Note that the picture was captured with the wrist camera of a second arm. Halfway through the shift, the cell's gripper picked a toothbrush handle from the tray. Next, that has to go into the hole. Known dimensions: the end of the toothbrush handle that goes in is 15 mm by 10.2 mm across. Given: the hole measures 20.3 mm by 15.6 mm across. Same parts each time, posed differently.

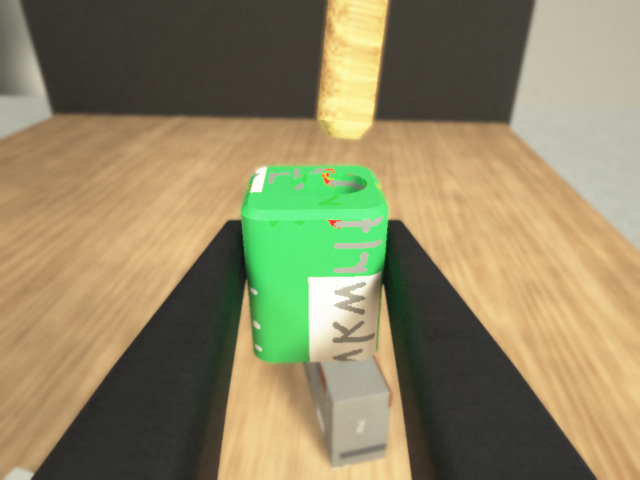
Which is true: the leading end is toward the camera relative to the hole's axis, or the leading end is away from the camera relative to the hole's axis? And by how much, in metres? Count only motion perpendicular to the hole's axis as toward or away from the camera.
Away, 0.0046 m
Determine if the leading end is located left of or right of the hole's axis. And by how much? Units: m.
Right, 0.0033 m
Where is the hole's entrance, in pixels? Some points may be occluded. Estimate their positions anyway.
[329, 183]
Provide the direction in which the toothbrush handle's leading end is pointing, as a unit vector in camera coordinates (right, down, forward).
[-0.10, 0.96, 0.28]
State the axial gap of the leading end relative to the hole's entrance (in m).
0.0111 m

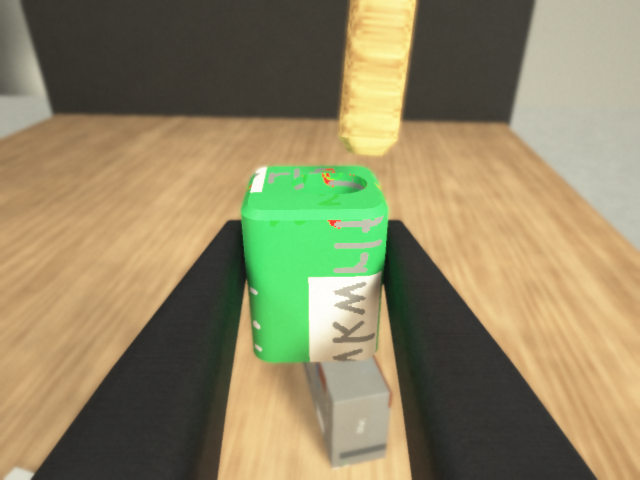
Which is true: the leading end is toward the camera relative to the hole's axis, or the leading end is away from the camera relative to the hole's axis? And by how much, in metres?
Toward, 0.0013 m
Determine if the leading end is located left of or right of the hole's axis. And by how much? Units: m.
Right, 0.0092 m
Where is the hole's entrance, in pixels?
[329, 183]
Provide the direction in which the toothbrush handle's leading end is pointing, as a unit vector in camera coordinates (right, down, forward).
[-0.08, 0.94, 0.34]
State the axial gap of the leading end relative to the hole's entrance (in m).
0.0088 m

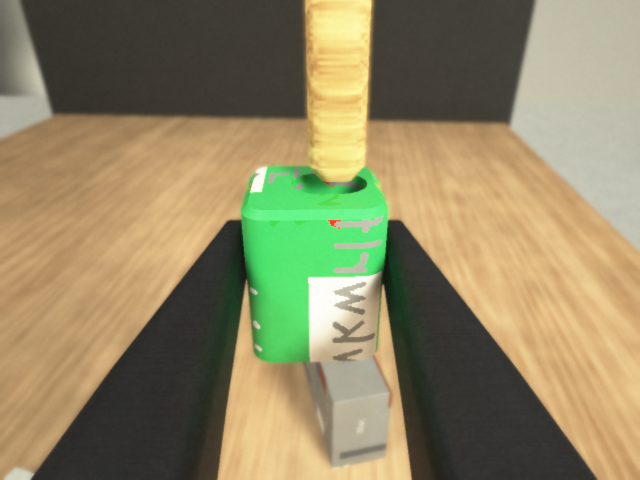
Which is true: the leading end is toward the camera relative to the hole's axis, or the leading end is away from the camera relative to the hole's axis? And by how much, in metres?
Away, 0.0014 m
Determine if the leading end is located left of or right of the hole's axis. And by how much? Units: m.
Right, 0.0019 m
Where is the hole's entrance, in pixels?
[329, 183]
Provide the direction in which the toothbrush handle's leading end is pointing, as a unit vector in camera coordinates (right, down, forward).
[0.01, 0.88, 0.47]
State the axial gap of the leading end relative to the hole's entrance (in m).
0.0009 m

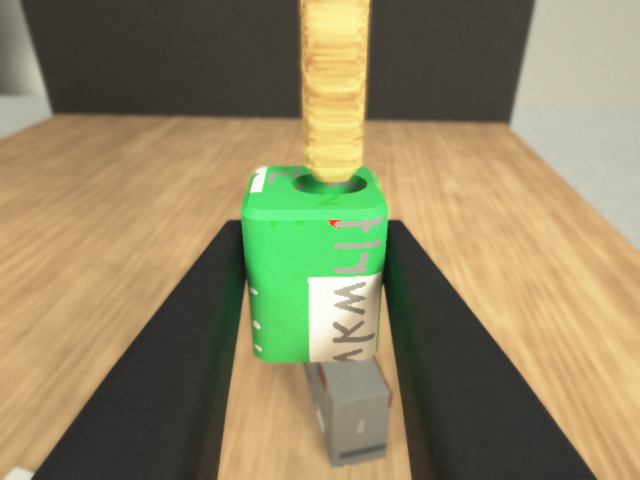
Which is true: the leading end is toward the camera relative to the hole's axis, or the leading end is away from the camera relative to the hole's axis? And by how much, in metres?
Toward, 0.0024 m
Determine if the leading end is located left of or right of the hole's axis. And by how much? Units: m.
Right, 0.0008 m
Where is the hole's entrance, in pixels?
[329, 183]
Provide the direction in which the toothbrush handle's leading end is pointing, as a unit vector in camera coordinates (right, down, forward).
[0.00, 0.88, 0.47]
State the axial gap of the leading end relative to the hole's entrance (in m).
0.0023 m

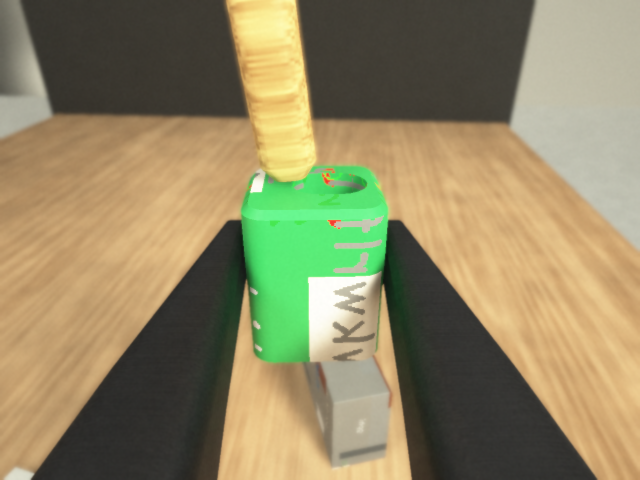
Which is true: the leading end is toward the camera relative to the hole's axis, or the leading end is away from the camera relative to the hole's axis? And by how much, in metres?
Away, 0.0004 m
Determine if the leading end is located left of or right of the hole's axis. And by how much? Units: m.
Left, 0.0103 m
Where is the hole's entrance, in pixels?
[329, 183]
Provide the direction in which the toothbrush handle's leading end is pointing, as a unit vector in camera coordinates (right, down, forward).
[0.12, 0.85, 0.51]
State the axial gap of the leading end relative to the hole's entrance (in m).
0.0018 m
